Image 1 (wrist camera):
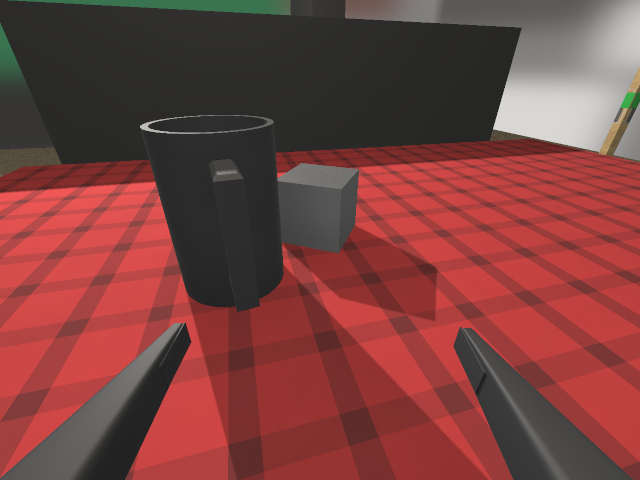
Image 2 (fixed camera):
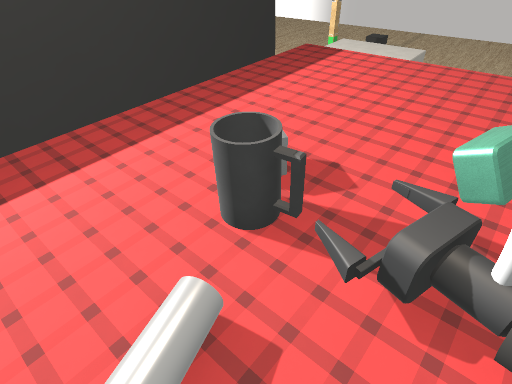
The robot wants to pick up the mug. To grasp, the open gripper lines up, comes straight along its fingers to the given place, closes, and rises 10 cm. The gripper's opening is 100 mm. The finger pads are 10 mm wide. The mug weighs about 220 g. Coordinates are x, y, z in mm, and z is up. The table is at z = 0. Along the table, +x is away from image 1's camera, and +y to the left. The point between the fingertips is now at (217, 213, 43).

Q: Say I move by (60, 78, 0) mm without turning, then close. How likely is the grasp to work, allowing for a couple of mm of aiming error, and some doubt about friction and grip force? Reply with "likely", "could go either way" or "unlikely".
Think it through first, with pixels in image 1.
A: Open fingertips: (89, 247) and (270, 250)
Their height above the table: 44 mm
Way in: clear.
The fingers overlap it by 22 mm from their tips.
Width at the pads: 11 mm
Once gripped, the pads press on it head-on.
Weight: about 220 g
Center of mass: (227, 221)
The pads can hold that.
Answer: likely

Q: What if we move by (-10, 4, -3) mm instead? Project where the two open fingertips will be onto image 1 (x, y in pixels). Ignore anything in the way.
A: (167, 359) and (453, 364)

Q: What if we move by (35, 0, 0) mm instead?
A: (217, 275) and (426, 278)

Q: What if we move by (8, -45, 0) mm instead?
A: (308, 317) and (561, 321)

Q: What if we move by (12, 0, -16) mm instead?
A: (206, 337) and (436, 341)

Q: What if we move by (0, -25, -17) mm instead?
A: (260, 362) and (509, 367)

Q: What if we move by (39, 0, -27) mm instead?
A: (227, 312) and (414, 315)

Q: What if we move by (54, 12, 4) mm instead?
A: (203, 246) and (392, 249)
